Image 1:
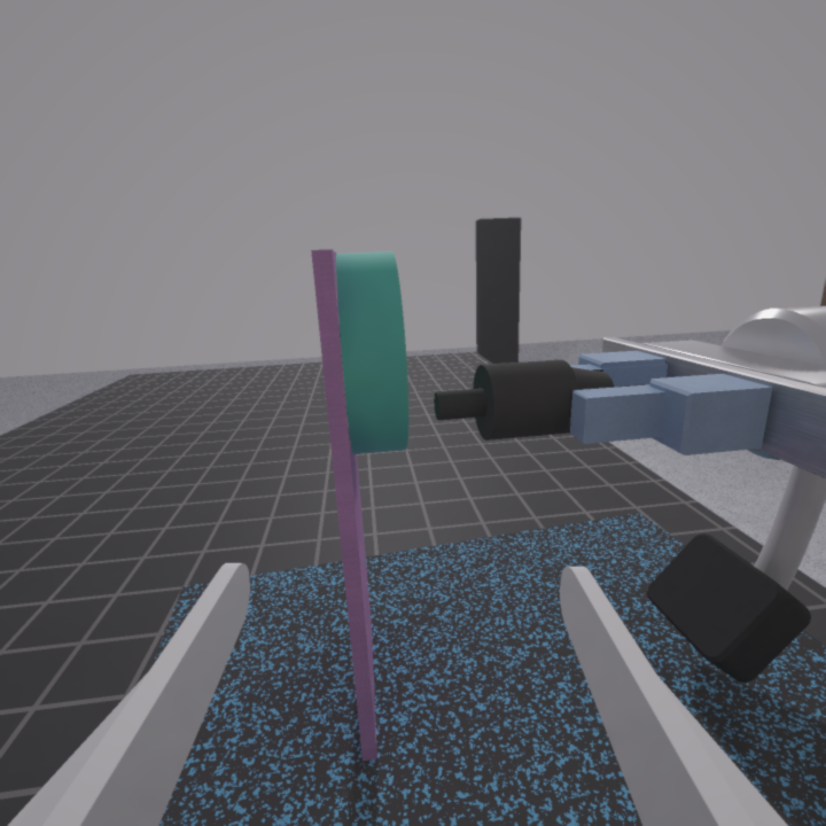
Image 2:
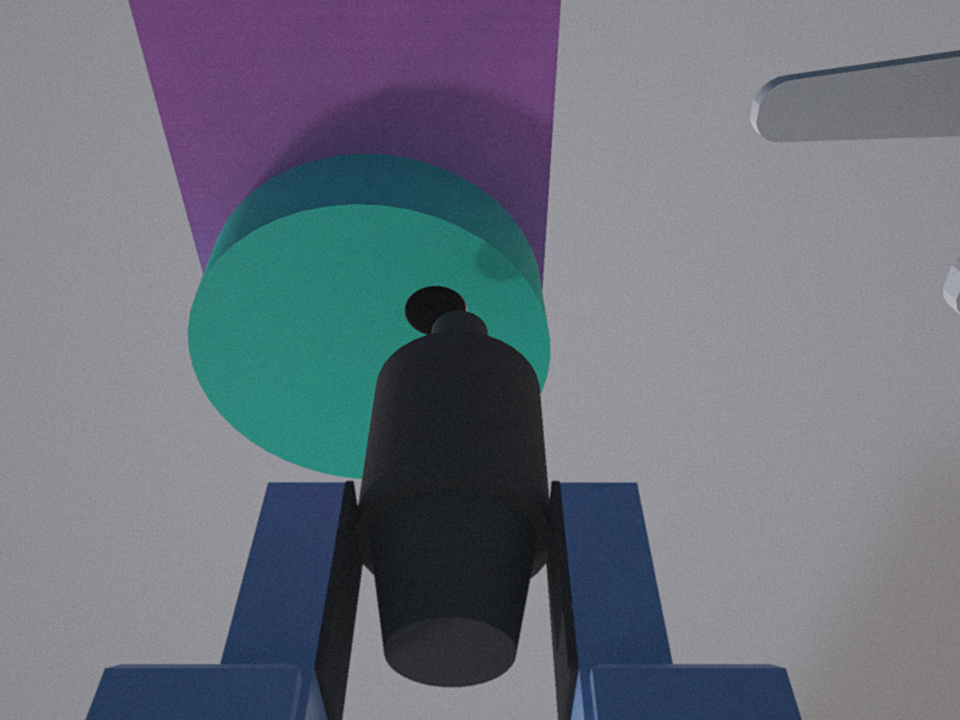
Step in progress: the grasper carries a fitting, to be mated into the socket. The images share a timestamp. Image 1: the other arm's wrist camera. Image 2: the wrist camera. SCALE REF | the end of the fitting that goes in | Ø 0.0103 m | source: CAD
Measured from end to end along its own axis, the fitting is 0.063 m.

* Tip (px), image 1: (436, 406)
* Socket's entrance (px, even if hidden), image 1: (402, 394)
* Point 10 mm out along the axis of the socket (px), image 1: (430, 392)
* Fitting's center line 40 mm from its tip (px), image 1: (544, 398)
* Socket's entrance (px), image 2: (436, 311)
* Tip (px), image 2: (459, 332)
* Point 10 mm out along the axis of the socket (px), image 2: (435, 344)
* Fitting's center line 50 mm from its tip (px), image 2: (452, 564)
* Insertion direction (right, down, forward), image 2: [-0.04, -0.66, 0.75]
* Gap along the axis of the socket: 11.4 mm
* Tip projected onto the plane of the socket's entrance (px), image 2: (458, 294)
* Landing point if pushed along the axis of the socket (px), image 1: (404, 408)
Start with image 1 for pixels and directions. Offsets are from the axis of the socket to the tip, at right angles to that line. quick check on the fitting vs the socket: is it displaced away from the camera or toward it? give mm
toward the camera, 3.3 mm
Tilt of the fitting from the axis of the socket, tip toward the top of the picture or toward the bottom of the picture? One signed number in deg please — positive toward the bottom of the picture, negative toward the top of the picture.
0
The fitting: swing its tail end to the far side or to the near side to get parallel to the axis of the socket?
Near side
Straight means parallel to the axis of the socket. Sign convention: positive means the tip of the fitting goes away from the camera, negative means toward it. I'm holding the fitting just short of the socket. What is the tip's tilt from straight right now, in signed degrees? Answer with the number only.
-2
